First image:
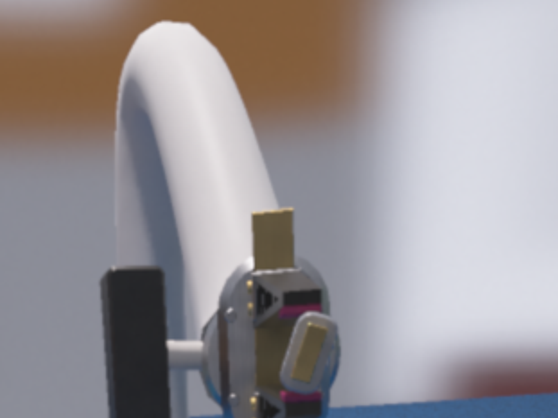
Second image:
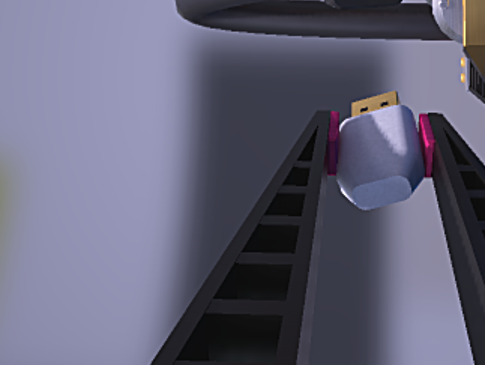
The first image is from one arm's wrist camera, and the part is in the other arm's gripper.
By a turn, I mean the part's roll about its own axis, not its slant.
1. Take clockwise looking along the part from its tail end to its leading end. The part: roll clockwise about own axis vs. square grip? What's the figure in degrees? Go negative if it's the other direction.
-19
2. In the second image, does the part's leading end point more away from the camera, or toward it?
away
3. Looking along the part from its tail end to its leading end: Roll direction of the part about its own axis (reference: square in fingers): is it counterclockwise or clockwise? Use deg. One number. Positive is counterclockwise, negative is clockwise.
19
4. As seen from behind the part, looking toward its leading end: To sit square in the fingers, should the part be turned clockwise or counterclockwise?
clockwise
